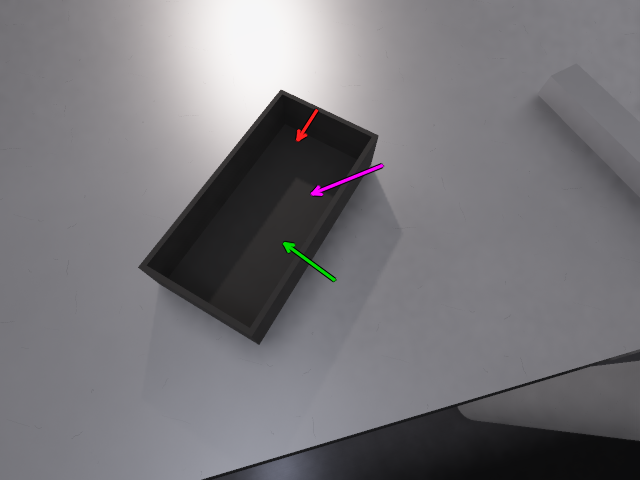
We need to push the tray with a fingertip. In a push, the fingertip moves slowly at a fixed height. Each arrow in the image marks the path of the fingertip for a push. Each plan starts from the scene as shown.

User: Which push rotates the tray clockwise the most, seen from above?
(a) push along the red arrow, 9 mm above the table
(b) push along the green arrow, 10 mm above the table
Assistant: (b)
